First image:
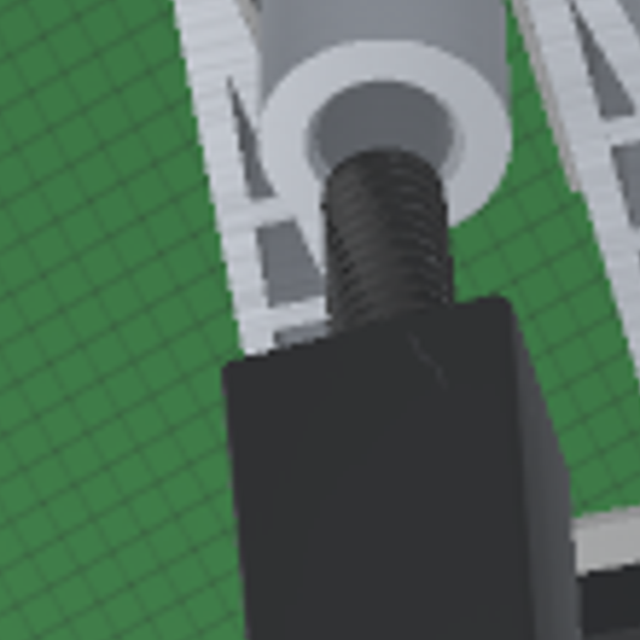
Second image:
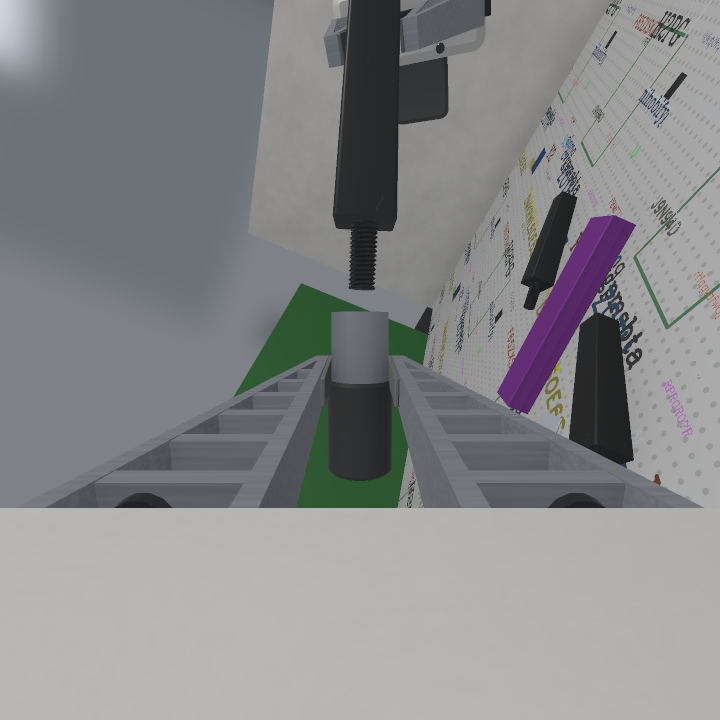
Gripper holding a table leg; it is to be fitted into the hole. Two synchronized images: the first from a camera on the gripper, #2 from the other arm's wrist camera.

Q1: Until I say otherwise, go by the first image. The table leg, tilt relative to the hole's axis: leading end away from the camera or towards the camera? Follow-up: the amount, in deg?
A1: 0°
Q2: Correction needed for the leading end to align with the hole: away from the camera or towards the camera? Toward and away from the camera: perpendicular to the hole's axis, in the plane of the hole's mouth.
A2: away
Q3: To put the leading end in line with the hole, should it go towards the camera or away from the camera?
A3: away
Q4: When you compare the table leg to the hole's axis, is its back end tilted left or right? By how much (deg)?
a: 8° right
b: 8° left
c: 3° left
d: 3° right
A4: d
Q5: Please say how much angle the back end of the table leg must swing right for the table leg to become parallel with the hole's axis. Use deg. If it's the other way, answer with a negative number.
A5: -3
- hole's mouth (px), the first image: (384, 145)
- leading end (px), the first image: (382, 195)
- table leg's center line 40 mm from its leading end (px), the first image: (416, 615)
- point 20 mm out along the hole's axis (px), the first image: (388, 338)
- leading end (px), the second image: (361, 289)
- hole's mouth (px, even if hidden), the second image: (360, 312)
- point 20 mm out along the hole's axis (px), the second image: (360, 254)
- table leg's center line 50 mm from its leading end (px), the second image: (368, 144)
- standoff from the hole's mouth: 8.4 mm
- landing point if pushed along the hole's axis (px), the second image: (361, 312)
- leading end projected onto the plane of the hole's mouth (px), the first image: (381, 115)
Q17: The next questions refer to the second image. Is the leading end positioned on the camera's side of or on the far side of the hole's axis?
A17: far side
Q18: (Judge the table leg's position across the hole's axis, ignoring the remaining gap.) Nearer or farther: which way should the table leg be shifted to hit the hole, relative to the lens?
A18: Nearer
